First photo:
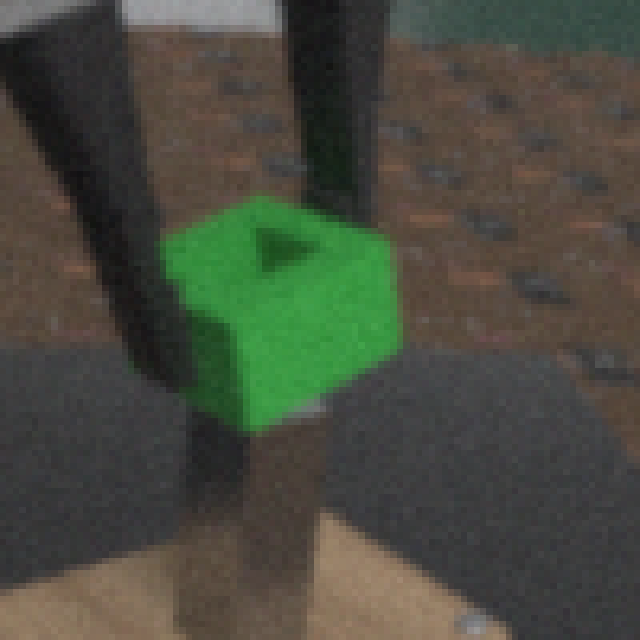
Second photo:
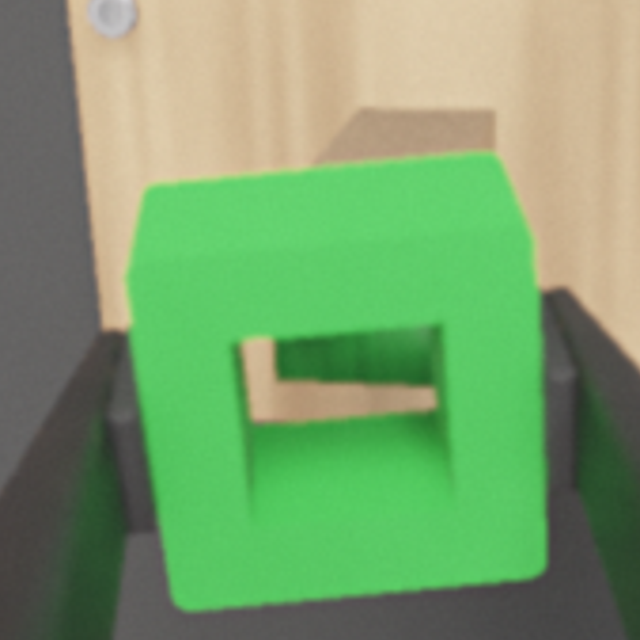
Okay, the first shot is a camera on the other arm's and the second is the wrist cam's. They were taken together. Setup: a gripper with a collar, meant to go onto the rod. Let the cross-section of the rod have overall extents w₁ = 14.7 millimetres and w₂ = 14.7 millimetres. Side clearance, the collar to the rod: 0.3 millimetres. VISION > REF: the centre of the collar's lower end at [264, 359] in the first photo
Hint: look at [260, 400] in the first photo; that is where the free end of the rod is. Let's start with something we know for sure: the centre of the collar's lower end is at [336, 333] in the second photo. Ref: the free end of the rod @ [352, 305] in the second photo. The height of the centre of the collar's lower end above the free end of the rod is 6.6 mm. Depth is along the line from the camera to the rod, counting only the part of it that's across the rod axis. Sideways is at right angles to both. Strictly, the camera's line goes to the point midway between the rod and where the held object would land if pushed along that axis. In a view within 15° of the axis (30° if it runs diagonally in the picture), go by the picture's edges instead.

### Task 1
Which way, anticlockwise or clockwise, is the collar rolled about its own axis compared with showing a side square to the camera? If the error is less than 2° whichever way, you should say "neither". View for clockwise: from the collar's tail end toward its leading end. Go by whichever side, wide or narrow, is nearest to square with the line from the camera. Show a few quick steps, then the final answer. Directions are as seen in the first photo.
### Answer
Across its leading end, its midline runs from [186, 401] to [337, 319]
Square to the camera, that would run from [165, 375] to [363, 342]
So it's rolled about 36° anticlockwise
=> anticlockwise
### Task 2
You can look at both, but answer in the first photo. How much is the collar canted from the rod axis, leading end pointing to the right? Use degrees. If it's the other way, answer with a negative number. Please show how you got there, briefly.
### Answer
Leading end at [264, 359]
10 mm back along its center line: [254, 297]
If it were straight, that would be at [270, 294]
The difference has a component of 16.2 px to the left
At about 7.17 px/mm, that's 16.2 / 7.17 = 2.3 mm
Its tail end leans asin(2.3 / 10) = 13° that way, so its leading end points to the right
=> 13
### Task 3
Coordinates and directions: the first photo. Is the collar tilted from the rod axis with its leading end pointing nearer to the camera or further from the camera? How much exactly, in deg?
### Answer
6° further
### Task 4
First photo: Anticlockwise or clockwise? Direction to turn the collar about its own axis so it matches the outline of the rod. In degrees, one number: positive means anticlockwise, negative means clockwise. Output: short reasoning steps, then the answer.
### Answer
Across its leading end, its midline runs from [186, 401] to [337, 319]
Matched to the rod, that would run from [183, 400] to [340, 320]
So it's rolled about 2° anticlockwise
=> -2
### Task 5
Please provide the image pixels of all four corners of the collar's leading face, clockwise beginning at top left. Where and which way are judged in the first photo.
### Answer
[126, 371], [275, 294], [406, 347], [252, 434]
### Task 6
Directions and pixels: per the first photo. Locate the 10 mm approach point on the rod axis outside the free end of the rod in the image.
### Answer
[266, 337]
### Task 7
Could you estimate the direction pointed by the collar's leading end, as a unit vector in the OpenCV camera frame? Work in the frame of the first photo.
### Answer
[0.10, 0.84, 0.53]
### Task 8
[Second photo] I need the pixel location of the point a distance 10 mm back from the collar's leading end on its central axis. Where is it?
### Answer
[341, 387]
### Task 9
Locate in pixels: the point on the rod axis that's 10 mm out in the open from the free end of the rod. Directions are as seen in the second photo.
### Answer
[327, 348]
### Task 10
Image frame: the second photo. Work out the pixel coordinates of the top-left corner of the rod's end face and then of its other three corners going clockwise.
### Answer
[264, 220], [436, 224], [439, 388], [274, 381]
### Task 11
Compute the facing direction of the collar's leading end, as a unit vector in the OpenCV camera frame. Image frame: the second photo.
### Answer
[-0.05, -0.46, 0.89]
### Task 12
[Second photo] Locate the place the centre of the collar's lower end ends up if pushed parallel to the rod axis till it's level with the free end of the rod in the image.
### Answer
[352, 305]
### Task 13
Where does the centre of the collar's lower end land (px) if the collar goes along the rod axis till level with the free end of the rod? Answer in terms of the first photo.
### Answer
[260, 400]
